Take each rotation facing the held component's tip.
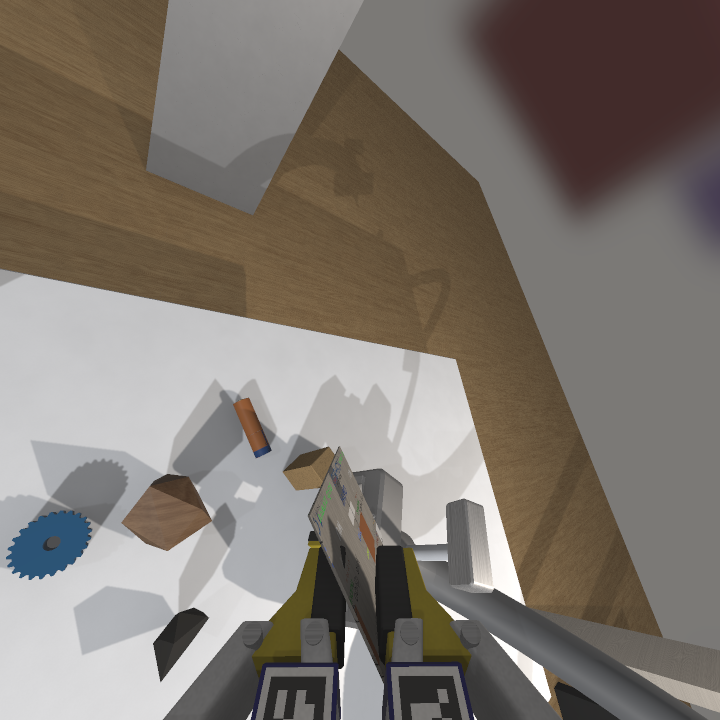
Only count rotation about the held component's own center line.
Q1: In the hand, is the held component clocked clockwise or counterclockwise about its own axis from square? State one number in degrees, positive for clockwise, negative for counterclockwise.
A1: 26

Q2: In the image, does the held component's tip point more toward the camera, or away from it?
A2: away

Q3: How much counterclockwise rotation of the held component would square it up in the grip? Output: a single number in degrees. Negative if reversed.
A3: 26
